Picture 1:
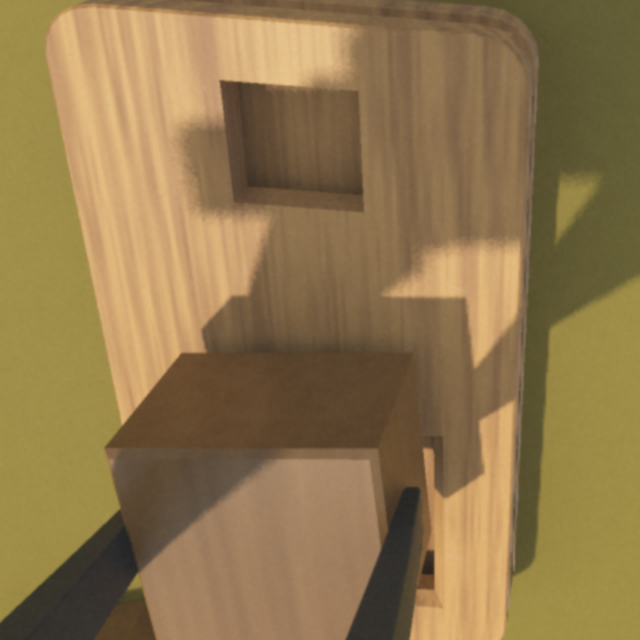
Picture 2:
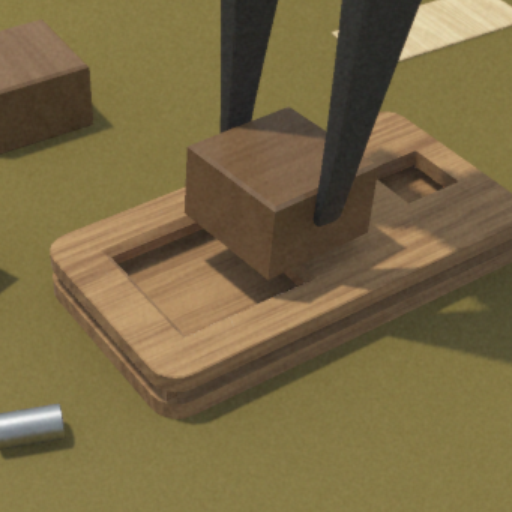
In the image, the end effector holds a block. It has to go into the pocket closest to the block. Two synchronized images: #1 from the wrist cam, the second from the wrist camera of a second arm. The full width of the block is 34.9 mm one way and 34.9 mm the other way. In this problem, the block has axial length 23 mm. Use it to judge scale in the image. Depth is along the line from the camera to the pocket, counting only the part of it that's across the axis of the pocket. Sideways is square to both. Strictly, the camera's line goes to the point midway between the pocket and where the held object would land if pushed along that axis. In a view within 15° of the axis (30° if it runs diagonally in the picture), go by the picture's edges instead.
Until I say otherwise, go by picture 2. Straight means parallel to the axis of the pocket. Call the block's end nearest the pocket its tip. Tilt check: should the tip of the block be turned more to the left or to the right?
right

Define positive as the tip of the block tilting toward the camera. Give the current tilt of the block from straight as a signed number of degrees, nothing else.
1.6

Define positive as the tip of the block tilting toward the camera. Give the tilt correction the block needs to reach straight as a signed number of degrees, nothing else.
-1.6

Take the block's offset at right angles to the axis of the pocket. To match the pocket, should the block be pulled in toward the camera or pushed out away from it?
Pulled in

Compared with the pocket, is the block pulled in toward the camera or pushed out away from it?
Pushed out

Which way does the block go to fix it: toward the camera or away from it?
Toward the camera, 12 mm.

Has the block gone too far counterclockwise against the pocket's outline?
Yes

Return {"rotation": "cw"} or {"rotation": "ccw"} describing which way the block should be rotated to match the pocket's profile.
{"rotation": "cw"}

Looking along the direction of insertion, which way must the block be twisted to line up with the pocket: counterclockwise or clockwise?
clockwise

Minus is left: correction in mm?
-18 mm

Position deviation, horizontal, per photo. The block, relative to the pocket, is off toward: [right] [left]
Right
